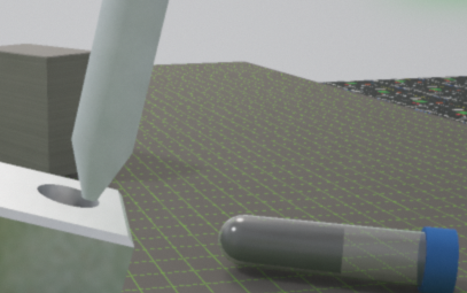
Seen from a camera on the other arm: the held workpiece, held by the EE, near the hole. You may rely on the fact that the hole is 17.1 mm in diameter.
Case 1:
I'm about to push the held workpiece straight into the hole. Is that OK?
Not yet. Swing the held workpiece's tail end 2.2° to the near side, pivoting on its tip. Shift the held workpiece 5.4 mm left and 18.6 mm to the far side. Then slide it straight in.
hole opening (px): (68, 195)
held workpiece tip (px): (89, 198)
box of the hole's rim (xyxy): [36, 183, 99, 208]
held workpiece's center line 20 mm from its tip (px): (108, 116)
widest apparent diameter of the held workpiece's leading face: 15 px
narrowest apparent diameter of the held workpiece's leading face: 4 px
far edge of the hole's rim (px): (70, 187)
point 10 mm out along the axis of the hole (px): (77, 159)
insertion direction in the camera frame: [-0.23, 0.94, 0.26]
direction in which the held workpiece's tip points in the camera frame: [-0.21, 0.95, 0.23]
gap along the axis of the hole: 6.2 mm
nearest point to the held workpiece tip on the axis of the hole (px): (73, 173)
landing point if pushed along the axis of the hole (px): (83, 222)
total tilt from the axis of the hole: 2.8°
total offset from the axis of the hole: 19.4 mm
